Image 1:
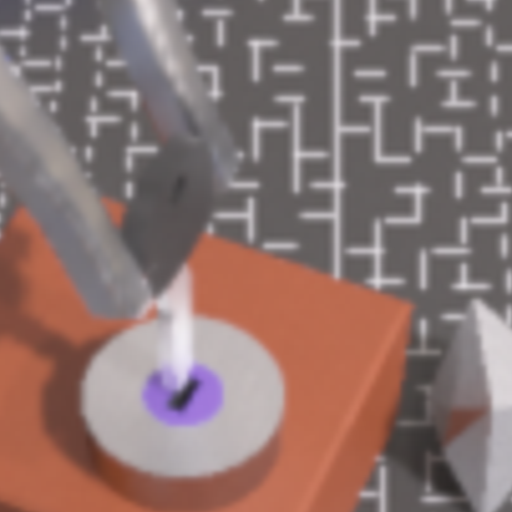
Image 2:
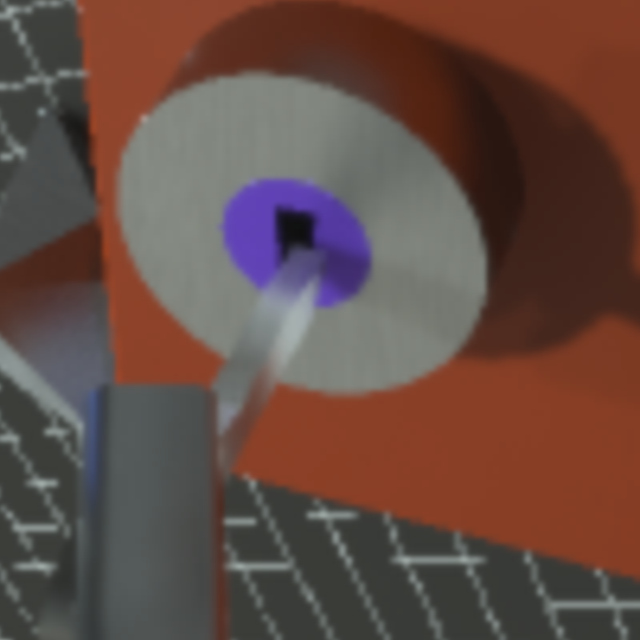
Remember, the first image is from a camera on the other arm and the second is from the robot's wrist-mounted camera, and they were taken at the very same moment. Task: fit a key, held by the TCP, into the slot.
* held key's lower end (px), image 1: [174, 385]
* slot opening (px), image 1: [183, 394]
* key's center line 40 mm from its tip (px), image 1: [166, 197]
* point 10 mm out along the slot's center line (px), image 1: [182, 352]
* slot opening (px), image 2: [296, 244]
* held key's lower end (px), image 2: [309, 259]
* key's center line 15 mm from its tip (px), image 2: [240, 386]
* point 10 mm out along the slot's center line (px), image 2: [250, 325]
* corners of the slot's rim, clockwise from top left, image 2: [276, 205], [315, 213], [315, 282], [277, 274]
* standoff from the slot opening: 1 mm
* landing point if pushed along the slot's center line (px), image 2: [314, 249]
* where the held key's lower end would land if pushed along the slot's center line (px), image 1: [174, 390]
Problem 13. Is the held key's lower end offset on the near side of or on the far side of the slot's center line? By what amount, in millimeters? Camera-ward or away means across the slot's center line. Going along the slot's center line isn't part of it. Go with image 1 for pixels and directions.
far side, 1 mm
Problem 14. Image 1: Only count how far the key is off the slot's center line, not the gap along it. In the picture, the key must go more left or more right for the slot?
More right
